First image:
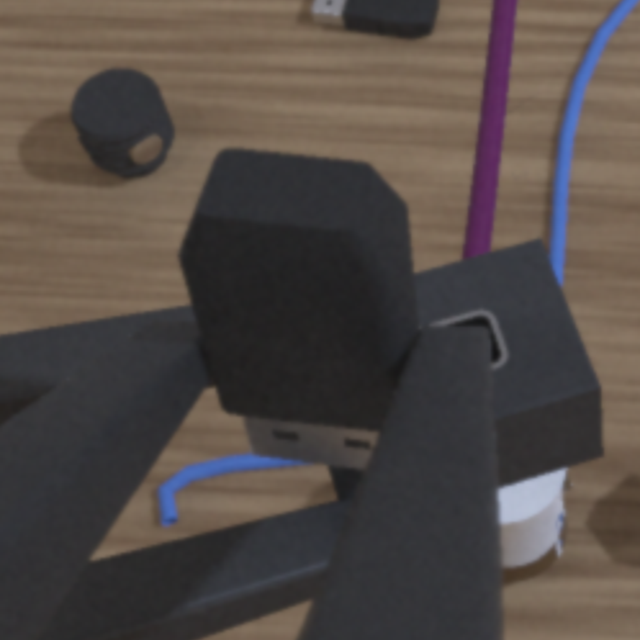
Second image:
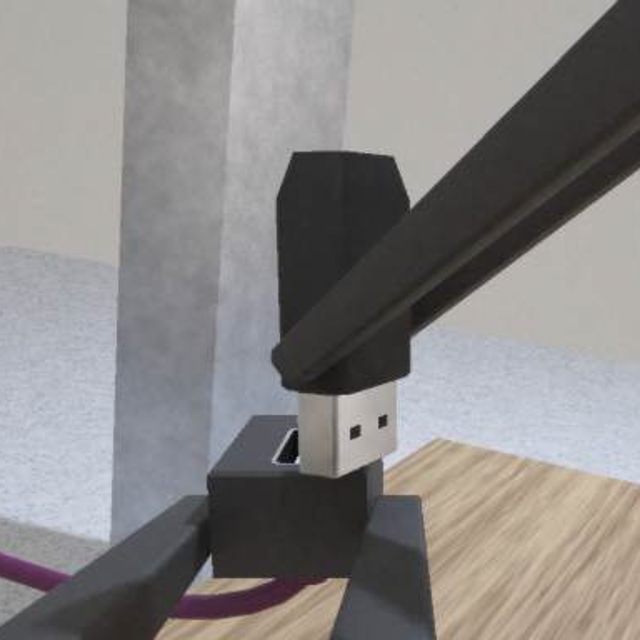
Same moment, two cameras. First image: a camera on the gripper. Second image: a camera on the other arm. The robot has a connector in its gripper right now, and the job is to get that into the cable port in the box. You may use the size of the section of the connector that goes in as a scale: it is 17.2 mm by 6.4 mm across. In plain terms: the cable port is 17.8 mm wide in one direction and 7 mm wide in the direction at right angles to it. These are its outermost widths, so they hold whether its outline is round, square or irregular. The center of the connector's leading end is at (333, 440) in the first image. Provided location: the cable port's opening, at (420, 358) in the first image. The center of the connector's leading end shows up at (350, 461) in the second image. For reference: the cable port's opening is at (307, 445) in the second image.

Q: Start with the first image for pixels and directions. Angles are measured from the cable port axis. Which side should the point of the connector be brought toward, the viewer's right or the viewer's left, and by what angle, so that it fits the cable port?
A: The viewer's right, 3°

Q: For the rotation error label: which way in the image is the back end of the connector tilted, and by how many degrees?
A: Right, 3°

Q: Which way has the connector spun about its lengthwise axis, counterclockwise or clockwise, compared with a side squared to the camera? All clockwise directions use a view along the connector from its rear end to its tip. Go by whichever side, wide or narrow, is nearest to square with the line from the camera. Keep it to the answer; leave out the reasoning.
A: clockwise

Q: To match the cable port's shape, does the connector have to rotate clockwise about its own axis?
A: no

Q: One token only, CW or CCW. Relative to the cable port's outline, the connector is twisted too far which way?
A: CW

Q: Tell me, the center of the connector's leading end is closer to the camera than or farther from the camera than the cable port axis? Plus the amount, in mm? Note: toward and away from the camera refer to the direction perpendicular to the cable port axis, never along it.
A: 8 mm closer

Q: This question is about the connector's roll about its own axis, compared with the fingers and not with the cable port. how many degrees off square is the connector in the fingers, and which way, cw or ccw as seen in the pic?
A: 7° cw

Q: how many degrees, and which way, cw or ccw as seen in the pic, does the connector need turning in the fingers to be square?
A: 7° ccw

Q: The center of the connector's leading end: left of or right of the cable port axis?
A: left

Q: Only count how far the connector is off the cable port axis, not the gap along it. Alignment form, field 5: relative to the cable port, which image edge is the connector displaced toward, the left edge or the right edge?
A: Left edge
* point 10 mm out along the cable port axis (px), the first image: (410, 307)
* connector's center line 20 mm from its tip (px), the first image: (313, 333)
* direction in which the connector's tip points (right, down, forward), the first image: [-0.02, 0.66, 0.75]
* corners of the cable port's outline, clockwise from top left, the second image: (293, 429), (336, 429), (322, 463), (274, 463)
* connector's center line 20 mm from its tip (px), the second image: (347, 320)
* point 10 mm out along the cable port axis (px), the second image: (305, 381)
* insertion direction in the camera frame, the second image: [0.00, 0.97, 0.25]
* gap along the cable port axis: 1 mm
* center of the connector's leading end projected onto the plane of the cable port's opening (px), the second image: (350, 469)
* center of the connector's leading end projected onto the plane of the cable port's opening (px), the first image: (335, 445)

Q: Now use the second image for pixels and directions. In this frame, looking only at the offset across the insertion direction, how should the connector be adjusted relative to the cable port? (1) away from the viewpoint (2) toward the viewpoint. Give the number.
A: 1
